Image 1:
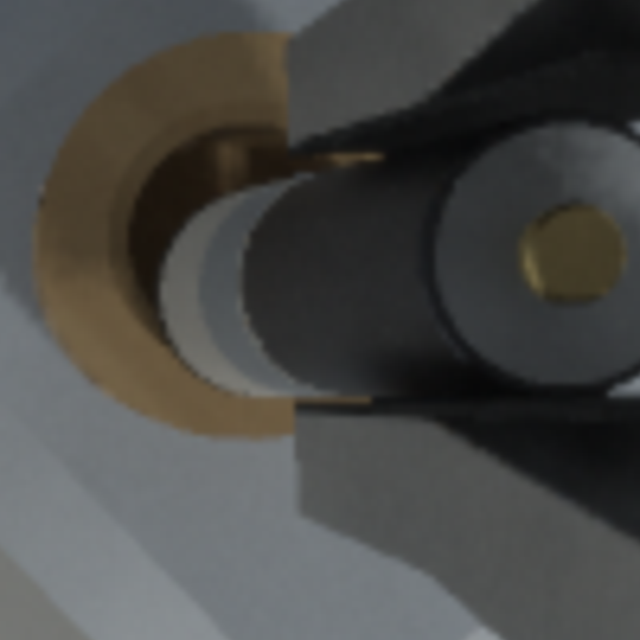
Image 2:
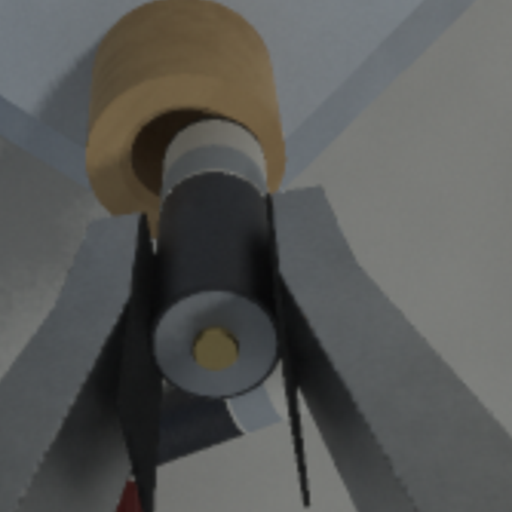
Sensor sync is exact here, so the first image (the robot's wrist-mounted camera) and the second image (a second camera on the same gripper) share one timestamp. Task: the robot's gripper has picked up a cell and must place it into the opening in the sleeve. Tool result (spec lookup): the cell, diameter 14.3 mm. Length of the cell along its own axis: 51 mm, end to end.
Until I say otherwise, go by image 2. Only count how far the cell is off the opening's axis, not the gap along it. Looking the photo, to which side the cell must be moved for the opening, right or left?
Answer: Left
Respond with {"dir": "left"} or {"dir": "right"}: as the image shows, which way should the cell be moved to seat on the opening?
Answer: {"dir": "left"}
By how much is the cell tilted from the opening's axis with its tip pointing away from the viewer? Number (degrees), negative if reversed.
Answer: 11
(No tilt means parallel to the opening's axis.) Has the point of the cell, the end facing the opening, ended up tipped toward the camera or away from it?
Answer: Away from it
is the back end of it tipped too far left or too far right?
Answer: left
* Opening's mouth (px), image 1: (246, 235)
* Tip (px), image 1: (255, 294)
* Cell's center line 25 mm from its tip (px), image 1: (383, 277)
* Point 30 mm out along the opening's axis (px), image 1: (301, 212)
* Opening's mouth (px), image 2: (186, 162)
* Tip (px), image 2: (214, 162)
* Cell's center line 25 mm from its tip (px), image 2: (215, 239)
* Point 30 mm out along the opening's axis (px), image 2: (191, 296)
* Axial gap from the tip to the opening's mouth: 1 mm
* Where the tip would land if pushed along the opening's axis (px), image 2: (214, 156)
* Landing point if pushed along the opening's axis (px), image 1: (252, 294)
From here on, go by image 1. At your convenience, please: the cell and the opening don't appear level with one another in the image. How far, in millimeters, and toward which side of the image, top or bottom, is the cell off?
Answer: Toward the bottom, 4 mm
